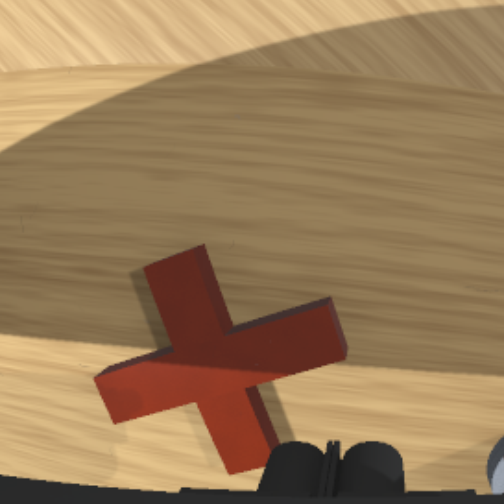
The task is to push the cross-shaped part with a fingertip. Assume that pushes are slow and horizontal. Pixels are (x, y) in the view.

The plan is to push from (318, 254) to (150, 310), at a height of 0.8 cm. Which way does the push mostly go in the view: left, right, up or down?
left

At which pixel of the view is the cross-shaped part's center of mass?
(214, 363)

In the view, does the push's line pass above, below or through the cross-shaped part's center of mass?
Above it

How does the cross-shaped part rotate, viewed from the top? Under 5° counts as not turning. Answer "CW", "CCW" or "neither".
CCW
